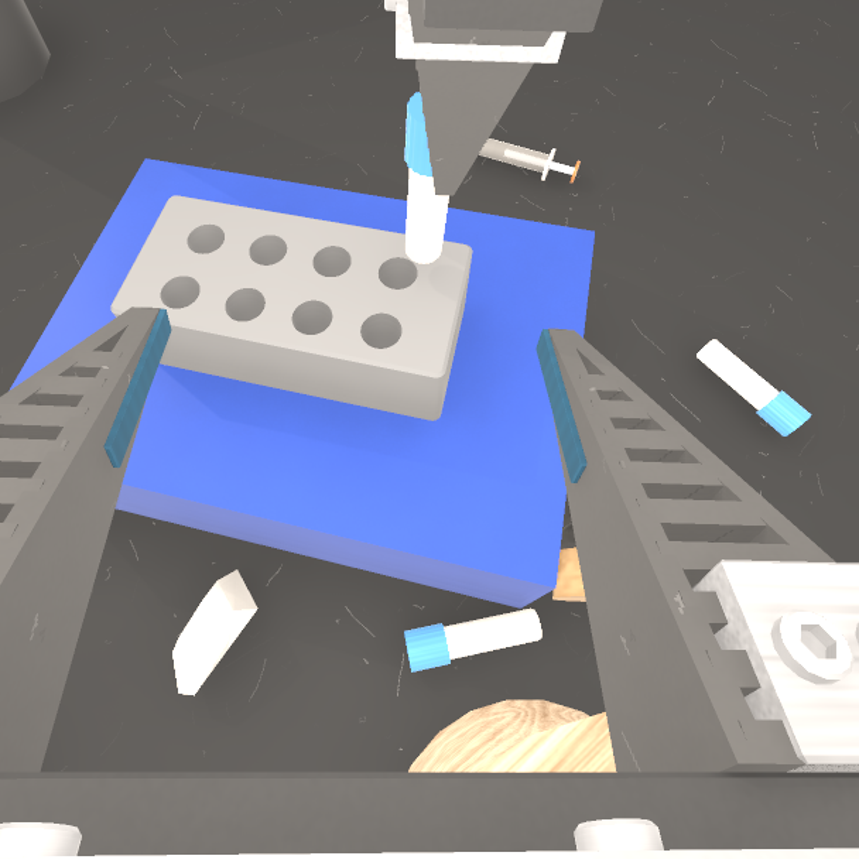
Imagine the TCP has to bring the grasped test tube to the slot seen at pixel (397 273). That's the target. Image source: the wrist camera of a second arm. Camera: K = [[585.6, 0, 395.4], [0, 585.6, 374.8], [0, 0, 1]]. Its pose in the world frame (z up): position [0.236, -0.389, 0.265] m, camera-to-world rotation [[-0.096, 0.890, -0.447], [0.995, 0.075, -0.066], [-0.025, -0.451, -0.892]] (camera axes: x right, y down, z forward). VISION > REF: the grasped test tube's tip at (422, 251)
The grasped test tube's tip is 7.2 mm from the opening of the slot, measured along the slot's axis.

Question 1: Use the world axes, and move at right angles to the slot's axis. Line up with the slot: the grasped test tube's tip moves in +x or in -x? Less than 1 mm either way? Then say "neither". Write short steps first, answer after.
Move right ≈ -7.7 mm, along [-0.09, 1.00, 0.00]
Move away from the camera ≈ -2.7 mm, along [-1.00, -0.09, 0.00]
x: -7.7 × -0.09 + -2.7 × -1.0 = 3.4 mm
Answer: +x

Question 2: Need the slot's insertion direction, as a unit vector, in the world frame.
[0.00, 0.00, -1.00]

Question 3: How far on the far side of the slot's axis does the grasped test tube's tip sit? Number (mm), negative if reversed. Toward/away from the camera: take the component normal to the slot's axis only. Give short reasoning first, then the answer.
Tip at (422, 251), slot at (397, 273)
Gap along the axis ≈ 7.2 mm
Pushed straight in, it lands at (422, 265)
Its miss has a component of 7.2 px away from the camera
Scale that way ≈ 2.61 px/mm
Offset = 7.2 / 2.61 = 2.8 mm
Answer: 2.8

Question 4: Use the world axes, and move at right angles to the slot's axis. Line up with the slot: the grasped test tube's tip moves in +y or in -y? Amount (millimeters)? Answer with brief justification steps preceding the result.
Move right ≈ -7.7 mm, along [-0.09, 1.00, 0.00]
Move away from the camera ≈ -2.7 mm, along [-1.00, -0.09, 0.00]
y: -7.7 × 1.0 + -2.7 × -0.09 = -7.5 mm
Answer: 7.5 mm -y

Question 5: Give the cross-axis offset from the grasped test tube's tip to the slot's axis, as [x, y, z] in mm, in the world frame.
[3.4, -7.4, 0.0]

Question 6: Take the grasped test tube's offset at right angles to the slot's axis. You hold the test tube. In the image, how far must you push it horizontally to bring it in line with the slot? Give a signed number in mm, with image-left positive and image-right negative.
+7.7 mm
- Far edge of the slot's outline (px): (398, 257)
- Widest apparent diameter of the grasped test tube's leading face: 33 px
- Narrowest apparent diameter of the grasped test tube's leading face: 25 px
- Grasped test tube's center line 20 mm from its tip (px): (427, 201)
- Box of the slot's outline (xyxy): [378, 257, 417, 289]
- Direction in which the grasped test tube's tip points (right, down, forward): [-0.03, 0.49, 0.87]
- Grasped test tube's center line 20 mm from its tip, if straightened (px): (424, 203)
